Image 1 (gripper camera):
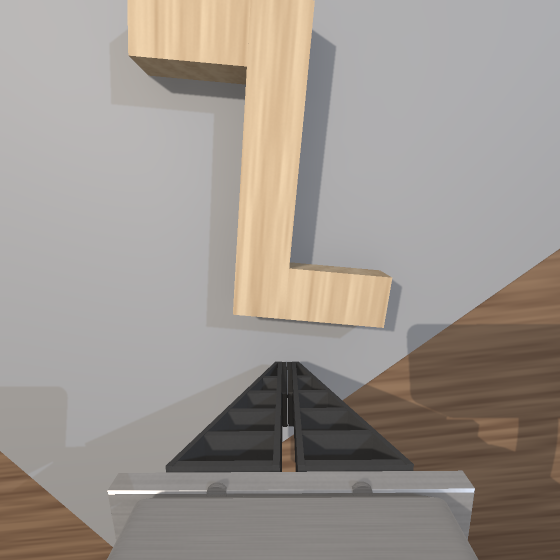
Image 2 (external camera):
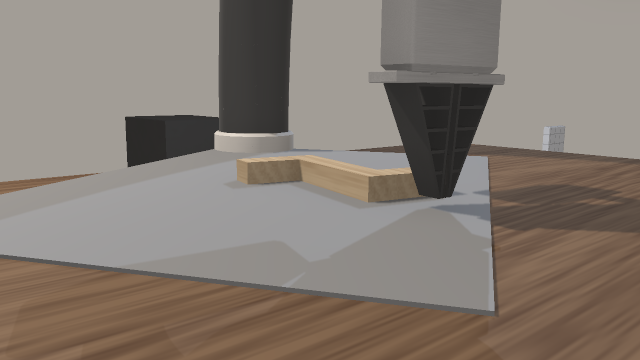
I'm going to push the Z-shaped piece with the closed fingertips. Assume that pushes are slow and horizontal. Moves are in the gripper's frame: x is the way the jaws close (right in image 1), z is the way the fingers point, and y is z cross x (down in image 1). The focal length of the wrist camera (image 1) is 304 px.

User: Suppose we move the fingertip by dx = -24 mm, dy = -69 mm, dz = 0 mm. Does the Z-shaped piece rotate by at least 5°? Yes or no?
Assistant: Yes

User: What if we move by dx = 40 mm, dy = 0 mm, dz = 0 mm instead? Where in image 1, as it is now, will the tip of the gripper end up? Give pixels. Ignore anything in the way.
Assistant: [373, 375]
